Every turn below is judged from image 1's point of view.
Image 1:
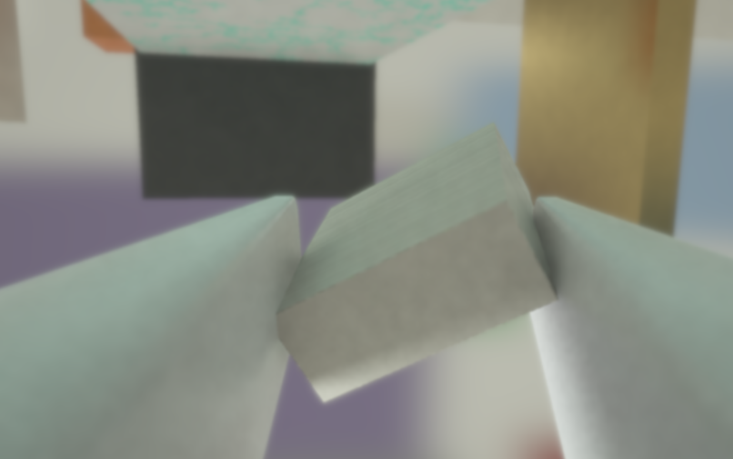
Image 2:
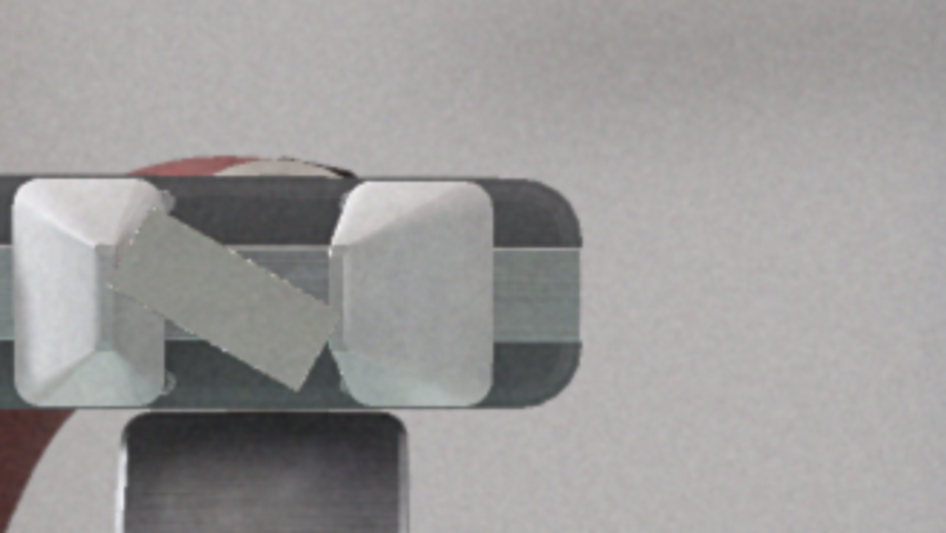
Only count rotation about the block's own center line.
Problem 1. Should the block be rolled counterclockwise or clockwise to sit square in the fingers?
Clockwise
